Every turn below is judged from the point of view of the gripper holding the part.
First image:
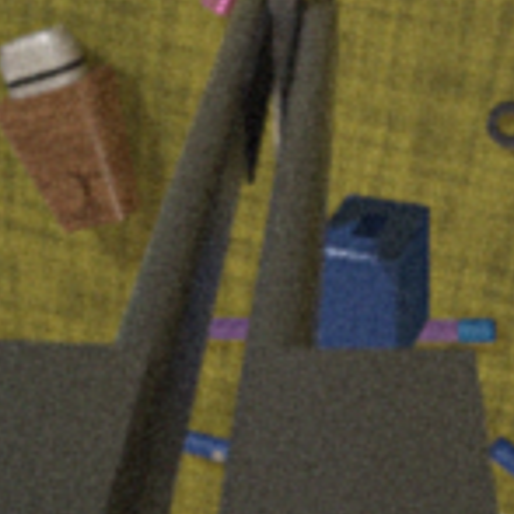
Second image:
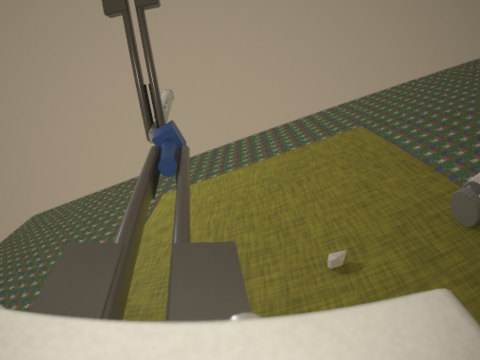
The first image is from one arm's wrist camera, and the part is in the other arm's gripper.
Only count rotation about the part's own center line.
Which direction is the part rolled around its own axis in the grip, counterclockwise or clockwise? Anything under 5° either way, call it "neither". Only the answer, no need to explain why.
counterclockwise

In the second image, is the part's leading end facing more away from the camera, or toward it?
away

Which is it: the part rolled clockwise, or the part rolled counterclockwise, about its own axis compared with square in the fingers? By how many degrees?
28° counterclockwise
